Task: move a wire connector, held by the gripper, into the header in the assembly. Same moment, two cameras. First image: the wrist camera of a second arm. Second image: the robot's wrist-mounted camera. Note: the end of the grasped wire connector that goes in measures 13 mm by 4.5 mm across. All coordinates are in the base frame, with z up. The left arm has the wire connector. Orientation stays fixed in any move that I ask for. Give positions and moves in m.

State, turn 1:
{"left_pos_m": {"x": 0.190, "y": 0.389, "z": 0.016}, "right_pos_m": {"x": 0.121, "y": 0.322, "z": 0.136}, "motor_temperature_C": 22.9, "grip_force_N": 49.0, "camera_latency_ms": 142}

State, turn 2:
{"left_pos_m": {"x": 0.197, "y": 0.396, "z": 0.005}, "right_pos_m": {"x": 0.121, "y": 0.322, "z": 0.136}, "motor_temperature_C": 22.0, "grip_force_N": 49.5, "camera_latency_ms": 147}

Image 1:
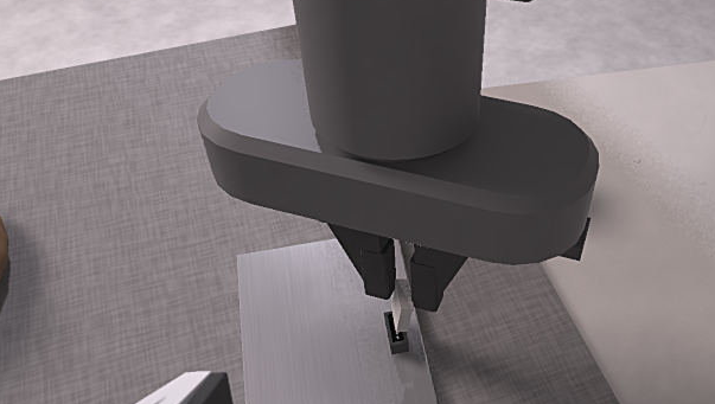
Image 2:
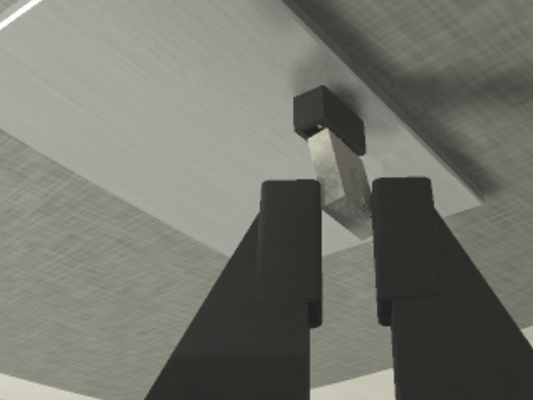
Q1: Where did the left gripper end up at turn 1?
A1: {"x": 0.190, "y": 0.389, "z": 0.016}

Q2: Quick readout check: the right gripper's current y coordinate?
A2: 0.322 m

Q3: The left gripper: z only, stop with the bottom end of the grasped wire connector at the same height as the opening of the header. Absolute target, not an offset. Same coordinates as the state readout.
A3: {"x": 0.197, "y": 0.396, "z": 0.002}

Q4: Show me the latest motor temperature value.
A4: 22.0 C
